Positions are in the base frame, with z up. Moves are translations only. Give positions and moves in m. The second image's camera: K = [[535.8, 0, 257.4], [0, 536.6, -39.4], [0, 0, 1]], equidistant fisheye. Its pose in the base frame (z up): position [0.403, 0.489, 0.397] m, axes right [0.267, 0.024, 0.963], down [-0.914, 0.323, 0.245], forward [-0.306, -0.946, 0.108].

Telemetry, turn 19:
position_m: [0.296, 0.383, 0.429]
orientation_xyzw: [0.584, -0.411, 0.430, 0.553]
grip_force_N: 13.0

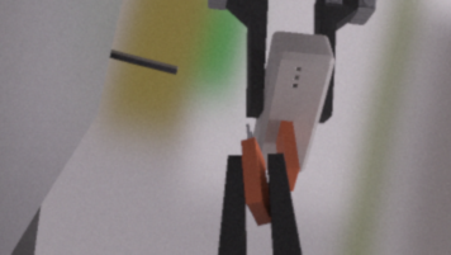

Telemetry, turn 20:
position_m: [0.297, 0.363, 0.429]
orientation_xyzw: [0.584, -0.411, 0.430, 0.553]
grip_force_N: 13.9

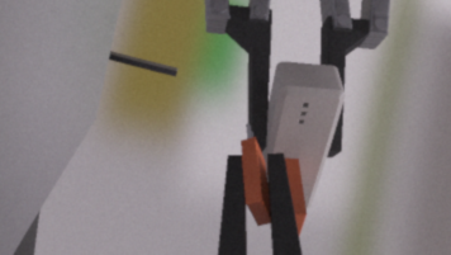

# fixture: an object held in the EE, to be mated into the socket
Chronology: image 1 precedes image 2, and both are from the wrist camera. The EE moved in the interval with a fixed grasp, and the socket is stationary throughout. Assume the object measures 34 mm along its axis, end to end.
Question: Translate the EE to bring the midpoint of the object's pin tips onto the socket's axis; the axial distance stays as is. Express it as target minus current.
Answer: [0.011, 0.000, 0.014]
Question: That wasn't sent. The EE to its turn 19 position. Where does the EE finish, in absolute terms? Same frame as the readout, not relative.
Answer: [0.296, 0.383, 0.429]
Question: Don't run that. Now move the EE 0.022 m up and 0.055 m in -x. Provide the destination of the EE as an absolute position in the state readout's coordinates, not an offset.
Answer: [0.242, 0.363, 0.451]
